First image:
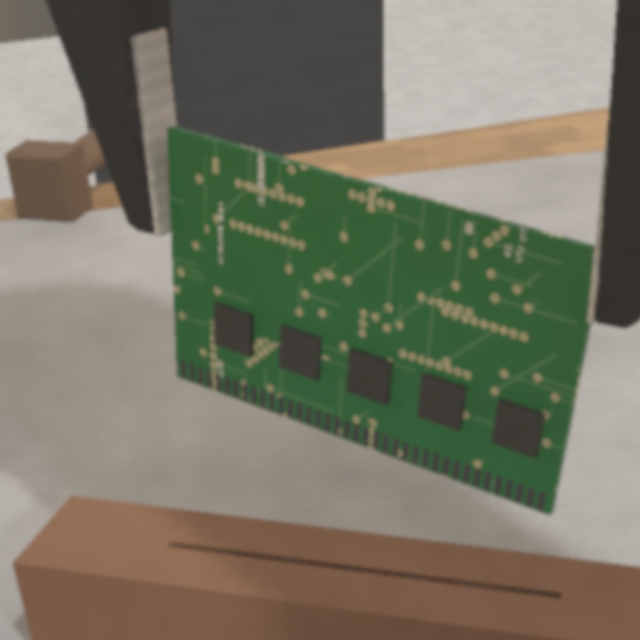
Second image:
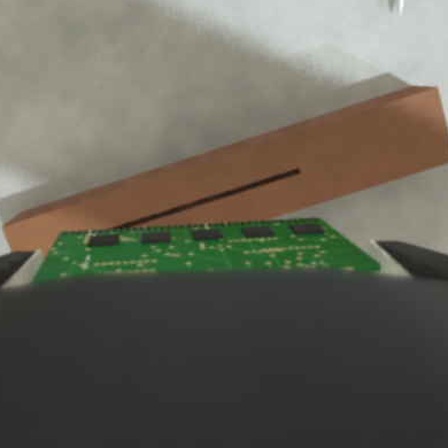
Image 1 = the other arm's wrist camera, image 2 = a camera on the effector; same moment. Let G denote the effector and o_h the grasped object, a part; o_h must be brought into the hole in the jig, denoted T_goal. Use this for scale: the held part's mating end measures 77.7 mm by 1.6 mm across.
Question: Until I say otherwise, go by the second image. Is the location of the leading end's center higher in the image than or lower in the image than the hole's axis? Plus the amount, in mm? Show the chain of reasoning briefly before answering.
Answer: Leading end at (192, 226), hole at (192, 204)
Gap along the axis ≈ 27.3 mm
Pushed straight in, it lands at (193, 205)
Its miss has a component of 0.4 px toward the bottom of the picture
Scale that way ≈ 2.79 px/mm
Offset = 0.4 / 2.79 = 0.1 mm
=> Lower, 0.1 mm
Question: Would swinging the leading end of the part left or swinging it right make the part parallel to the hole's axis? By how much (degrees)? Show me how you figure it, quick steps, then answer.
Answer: Leading end at (192, 226)
30 mm back along its center line: (202, 258)
If it were straight, that would be at (191, 260)
The difference has a component of 11.3 px right
At about 4.08 px/mm, that's 11.3 / 4.08 = 2.8 mm
Its back end leans asin(2.8 / 30) = 5° that way, so its leading end points left
=> Right, 5°
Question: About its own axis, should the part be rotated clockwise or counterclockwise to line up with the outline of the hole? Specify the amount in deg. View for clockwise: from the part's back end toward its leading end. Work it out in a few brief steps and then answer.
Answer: Across its leading end, its midline runs from (66, 233) to (313, 220)
Matched to the hole, that would run from (74, 267) to (308, 186)
So it's rolled about 16° clockwise
=> Counterclockwise, 16°
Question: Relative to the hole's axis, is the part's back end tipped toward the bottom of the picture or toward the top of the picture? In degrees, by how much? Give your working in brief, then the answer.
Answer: Leading end at (192, 226)
30 mm back along its center line: (202, 258)
If it were straight, that would be at (191, 260)
The difference has a component of 2.5 px toward the top of the picture
At about 3.9 px/mm, that's 2.5 / 3.9 = 0.6 mm
Its back end leans asin(0.6 / 30) = 1° that way, so its leading end points toward the bottom of the picture
=> Up, 1°
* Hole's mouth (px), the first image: (358, 569)
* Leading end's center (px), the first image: (353, 441)
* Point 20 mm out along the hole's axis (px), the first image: (355, 476)
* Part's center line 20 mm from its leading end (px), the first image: (361, 334)
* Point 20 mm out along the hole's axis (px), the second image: (192, 219)
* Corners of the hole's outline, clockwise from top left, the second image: (90, 234), (295, 169), (297, 174), (92, 239)
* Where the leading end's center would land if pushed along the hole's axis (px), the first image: (357, 569)
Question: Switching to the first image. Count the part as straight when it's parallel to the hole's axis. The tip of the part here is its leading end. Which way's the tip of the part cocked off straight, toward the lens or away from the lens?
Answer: Away
